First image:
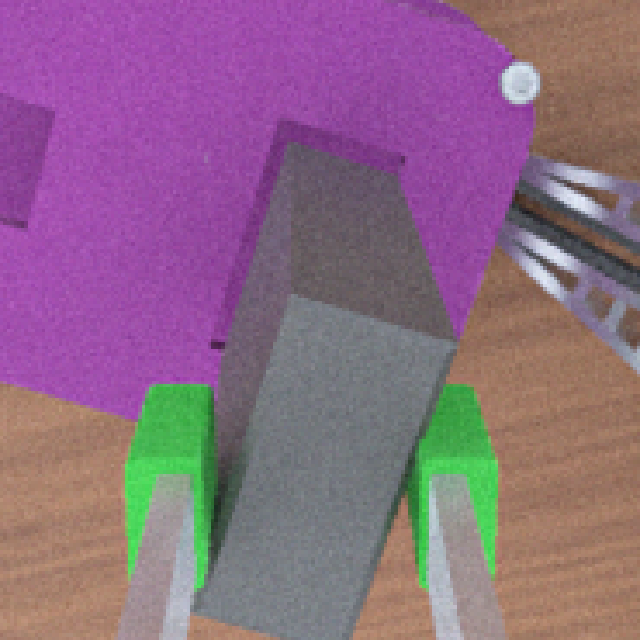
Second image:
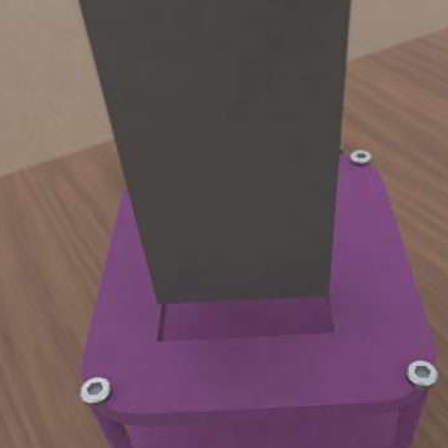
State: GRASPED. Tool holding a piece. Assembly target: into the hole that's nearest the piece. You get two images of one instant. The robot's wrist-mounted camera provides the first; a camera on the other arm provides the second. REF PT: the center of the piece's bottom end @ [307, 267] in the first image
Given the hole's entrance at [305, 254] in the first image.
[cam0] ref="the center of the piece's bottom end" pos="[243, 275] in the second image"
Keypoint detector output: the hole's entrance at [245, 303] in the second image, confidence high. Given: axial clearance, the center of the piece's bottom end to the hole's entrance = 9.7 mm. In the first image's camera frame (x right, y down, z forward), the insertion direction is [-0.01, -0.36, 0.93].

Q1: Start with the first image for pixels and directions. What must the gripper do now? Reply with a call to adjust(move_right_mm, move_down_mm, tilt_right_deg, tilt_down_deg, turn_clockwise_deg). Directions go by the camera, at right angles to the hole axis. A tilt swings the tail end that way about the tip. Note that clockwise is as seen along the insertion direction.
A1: adjust(-0.3, 0.1, 0, 0, 0)
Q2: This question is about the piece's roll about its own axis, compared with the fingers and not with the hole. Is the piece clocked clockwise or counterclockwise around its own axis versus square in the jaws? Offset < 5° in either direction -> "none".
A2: clockwise
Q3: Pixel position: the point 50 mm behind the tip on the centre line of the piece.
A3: [312, 357]
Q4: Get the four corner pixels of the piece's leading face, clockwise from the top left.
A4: [293, 148], [387, 178], [319, 379], [229, 352]
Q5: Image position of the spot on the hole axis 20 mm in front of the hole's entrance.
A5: [305, 283]
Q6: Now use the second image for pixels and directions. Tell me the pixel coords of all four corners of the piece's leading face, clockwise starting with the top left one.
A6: [170, 256], [315, 249], [322, 296], [164, 303]
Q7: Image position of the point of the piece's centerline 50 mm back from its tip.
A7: [224, 59]
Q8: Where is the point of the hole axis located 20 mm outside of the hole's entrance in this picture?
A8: [239, 240]
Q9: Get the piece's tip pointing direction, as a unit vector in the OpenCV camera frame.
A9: [0.03, 0.68, 0.73]
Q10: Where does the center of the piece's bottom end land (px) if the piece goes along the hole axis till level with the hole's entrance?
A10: [245, 303]
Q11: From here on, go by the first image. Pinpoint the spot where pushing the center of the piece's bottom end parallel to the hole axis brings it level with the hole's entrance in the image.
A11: [306, 253]
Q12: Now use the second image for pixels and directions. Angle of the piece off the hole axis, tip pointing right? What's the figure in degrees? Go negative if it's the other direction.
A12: 0
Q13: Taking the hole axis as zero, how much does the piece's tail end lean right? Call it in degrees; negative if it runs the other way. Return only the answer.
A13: 0
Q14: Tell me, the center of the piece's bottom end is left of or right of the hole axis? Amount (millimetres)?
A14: right, 0.1 mm
